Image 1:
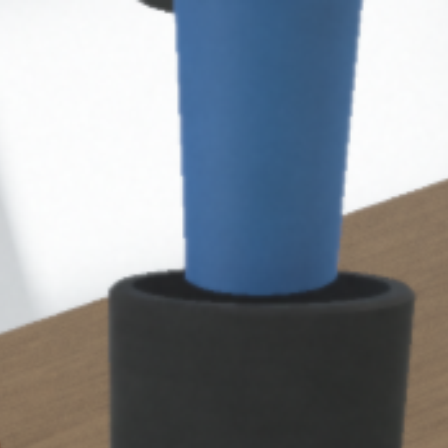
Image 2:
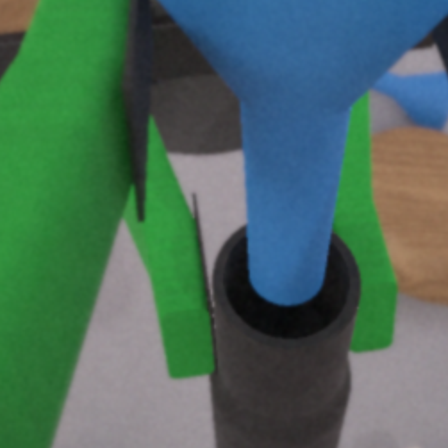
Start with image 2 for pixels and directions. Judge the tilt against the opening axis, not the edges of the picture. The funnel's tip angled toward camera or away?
toward
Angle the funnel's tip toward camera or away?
away
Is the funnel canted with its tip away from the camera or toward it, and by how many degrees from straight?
Tip toward the camera, 7°
